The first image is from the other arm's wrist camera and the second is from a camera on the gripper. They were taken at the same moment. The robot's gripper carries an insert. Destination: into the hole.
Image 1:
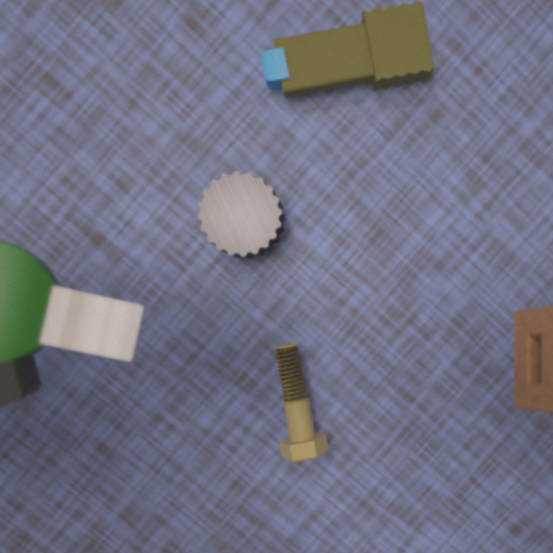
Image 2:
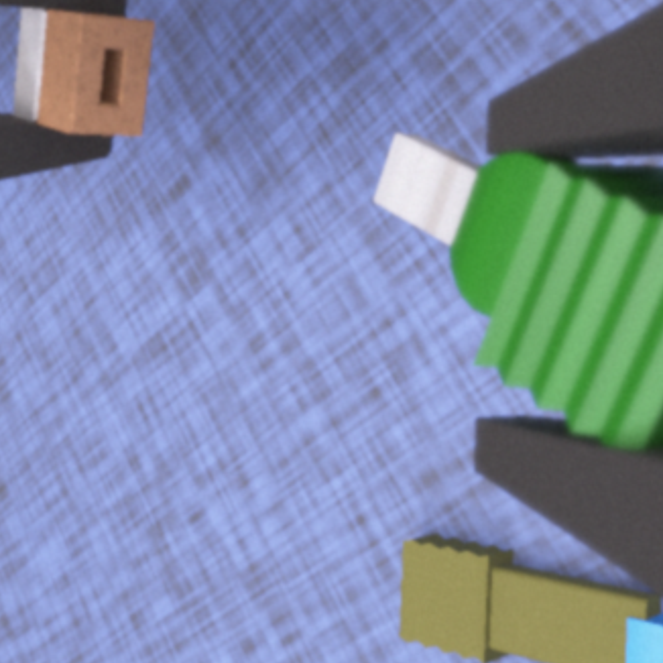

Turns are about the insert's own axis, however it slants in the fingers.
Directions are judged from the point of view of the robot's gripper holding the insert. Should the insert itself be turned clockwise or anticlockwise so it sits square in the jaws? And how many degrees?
clockwise, 4°
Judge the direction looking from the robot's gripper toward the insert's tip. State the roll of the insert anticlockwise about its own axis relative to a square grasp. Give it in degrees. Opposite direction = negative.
+4
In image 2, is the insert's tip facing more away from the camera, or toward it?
away
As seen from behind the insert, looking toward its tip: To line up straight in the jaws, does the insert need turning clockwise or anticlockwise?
clockwise
